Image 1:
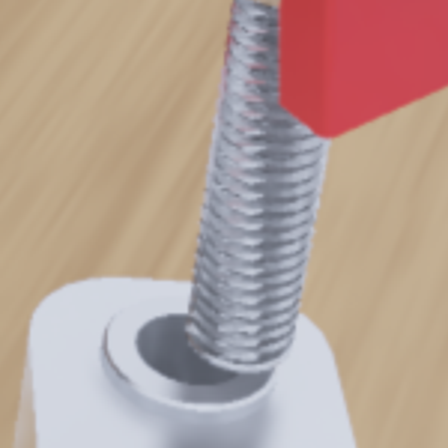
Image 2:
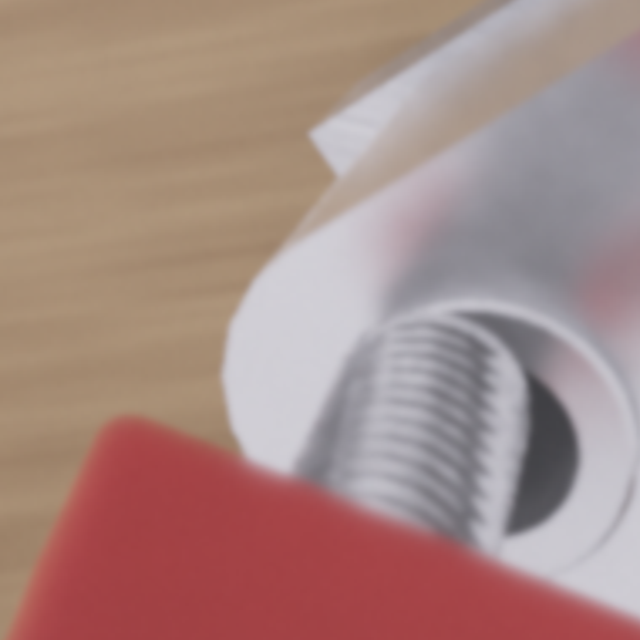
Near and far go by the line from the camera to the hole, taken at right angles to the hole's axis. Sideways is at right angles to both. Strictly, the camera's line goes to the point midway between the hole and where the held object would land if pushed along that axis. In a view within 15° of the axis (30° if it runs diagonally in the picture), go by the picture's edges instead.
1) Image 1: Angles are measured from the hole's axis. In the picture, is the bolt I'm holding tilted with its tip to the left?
No

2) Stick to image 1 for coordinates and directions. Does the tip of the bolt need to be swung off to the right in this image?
No.

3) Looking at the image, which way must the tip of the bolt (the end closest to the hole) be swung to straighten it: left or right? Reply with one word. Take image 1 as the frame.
left

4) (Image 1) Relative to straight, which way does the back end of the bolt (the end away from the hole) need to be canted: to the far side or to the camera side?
Far side

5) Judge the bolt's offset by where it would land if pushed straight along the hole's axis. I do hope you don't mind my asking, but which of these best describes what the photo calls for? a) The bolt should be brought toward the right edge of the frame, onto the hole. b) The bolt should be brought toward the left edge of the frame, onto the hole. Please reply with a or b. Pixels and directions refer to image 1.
b
